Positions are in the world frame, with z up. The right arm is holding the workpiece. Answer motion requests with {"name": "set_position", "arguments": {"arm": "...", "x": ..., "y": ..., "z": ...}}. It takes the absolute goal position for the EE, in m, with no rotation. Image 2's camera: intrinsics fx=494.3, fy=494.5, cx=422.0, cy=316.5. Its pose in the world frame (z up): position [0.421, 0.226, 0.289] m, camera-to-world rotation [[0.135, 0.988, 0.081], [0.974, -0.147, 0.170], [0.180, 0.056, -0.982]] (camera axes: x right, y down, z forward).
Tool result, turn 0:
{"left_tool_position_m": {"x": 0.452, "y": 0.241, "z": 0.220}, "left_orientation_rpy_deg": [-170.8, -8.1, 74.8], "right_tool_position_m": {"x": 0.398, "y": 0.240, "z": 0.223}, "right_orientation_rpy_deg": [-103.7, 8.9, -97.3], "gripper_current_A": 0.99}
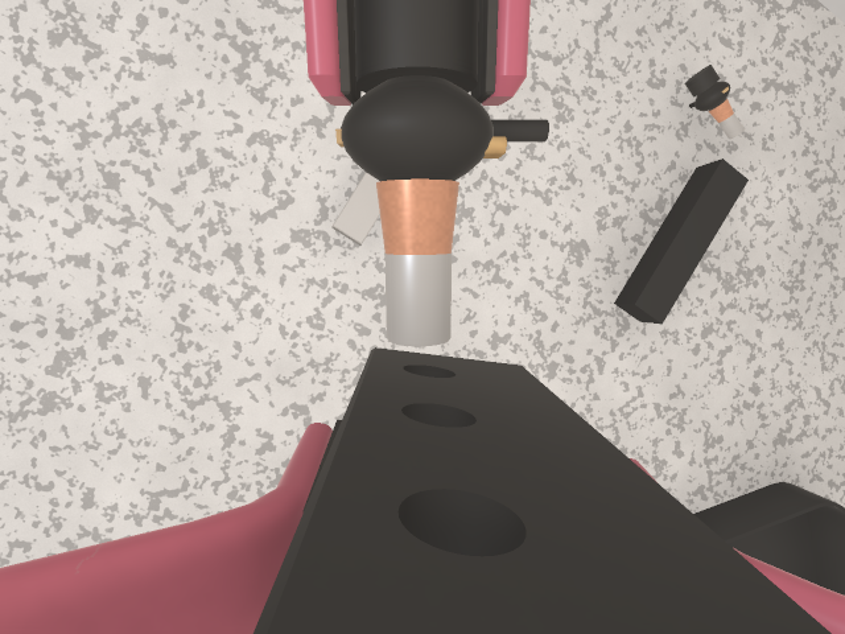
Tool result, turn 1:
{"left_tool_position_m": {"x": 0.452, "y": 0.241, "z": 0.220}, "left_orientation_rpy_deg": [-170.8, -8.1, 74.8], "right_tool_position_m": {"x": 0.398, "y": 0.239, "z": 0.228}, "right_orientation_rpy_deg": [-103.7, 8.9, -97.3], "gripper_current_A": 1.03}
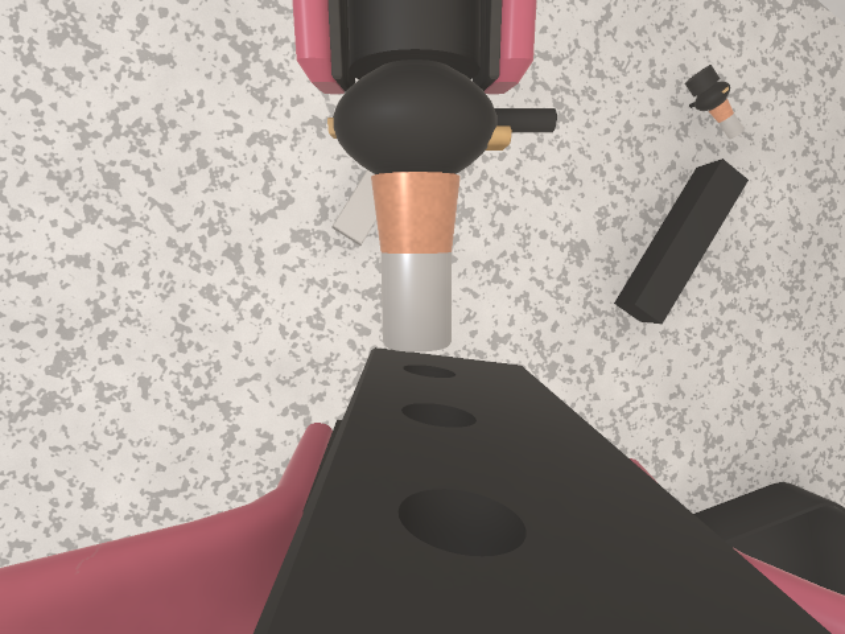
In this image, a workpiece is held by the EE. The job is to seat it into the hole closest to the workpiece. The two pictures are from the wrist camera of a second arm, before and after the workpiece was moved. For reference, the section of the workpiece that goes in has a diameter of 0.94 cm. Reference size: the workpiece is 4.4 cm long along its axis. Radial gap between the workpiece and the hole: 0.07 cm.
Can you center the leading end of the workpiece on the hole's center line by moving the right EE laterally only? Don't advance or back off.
{"name": "set_position", "arguments": {"arm": "right", "x": 0.399, "y": 0.243, "z": 0.227}}
